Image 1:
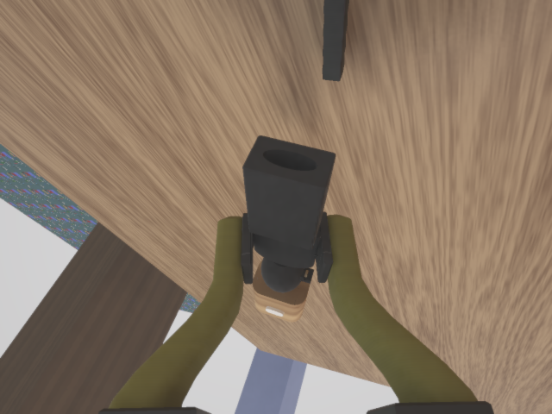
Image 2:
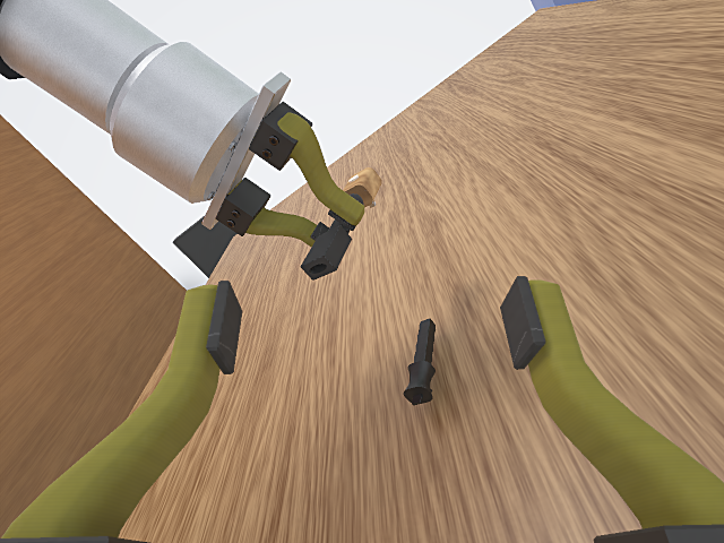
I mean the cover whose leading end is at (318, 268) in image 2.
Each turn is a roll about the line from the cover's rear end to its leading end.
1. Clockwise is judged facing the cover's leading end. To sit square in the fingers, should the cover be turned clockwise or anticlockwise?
anticlockwise
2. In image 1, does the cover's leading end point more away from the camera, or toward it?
toward
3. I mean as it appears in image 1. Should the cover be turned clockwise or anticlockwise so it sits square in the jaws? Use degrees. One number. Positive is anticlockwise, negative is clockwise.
19.7
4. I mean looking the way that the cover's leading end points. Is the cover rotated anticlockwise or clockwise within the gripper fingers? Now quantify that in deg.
anticlockwise, 19.7 deg
